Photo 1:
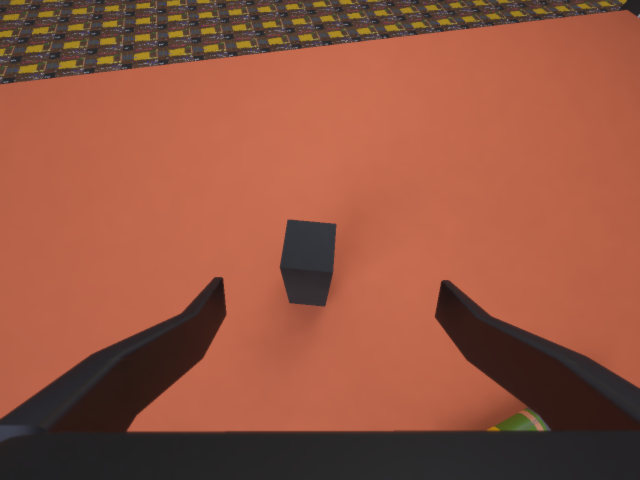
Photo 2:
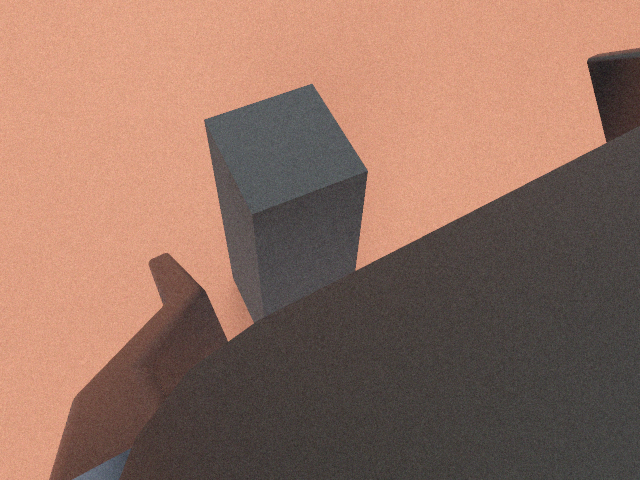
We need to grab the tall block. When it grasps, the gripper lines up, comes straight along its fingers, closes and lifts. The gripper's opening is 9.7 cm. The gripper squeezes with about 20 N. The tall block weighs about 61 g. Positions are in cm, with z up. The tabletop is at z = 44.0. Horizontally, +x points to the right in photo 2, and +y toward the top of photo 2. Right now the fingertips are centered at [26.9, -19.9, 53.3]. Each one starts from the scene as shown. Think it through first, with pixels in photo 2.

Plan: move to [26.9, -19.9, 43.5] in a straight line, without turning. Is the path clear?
Path of the gripper's tip: [413, 192] to [372, 371]
Height above the table: 9.3 cm to -0.5 cm
After 8.6 cm, a finger hits the table at [236, 470].
Answer: No

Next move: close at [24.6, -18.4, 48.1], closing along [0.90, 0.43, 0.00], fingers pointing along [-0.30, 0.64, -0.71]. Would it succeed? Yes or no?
Open fingertips: [125, 327] and [450, 198]
Their height above the table: 4.1 cm
Way in: clear.
The fingers overlap it by 1.8 cm from their tips.
Width at the pads: 2.8 cm
Once gripped, the pads press on it head-on.
Weight: about 61 g
Center of mass: [287, 234]
The pads can hold that.
Answer: Yes

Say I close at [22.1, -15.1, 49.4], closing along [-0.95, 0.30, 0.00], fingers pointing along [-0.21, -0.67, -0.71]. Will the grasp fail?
Open fingertips: [58, 94] and [378, 178]
Their height above the table: 5.4 cm
Way in: clear.
The fingers overlap it by 1.6 cm from their tips.
They only catch its edge, so the first finger pushes it aside.
Answer: Yes.
